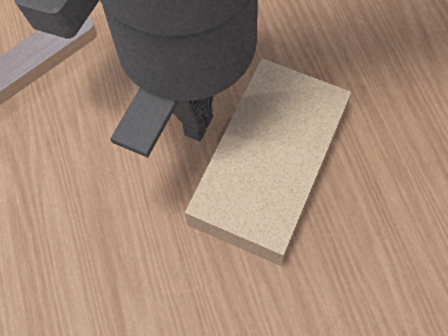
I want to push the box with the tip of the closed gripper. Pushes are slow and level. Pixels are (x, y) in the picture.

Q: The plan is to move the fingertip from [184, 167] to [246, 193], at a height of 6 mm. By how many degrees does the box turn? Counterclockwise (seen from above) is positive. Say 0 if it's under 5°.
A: 20
